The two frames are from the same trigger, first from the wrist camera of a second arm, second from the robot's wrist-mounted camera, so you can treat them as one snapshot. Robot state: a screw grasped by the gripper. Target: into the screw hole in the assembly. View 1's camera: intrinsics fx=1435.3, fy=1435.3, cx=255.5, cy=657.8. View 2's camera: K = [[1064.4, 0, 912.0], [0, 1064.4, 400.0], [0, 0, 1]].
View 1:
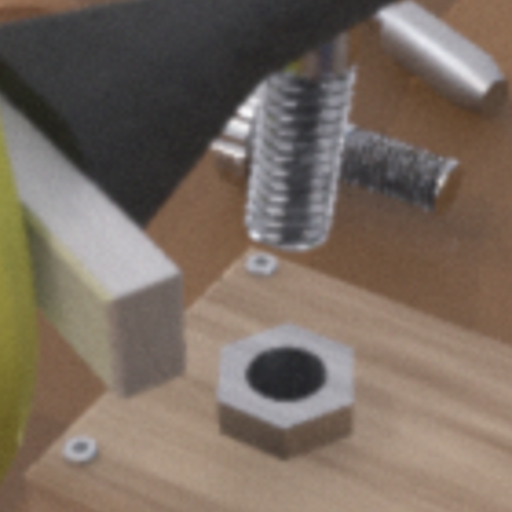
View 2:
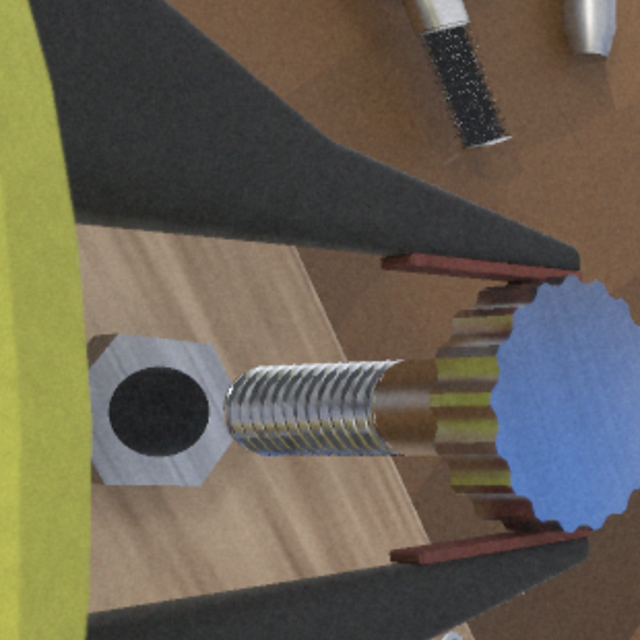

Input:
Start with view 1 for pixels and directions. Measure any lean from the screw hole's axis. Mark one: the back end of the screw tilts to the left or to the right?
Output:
right
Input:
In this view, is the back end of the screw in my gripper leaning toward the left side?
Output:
No
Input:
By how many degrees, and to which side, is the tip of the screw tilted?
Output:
7° to the left
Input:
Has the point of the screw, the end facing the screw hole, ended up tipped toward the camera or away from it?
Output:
Toward the camera
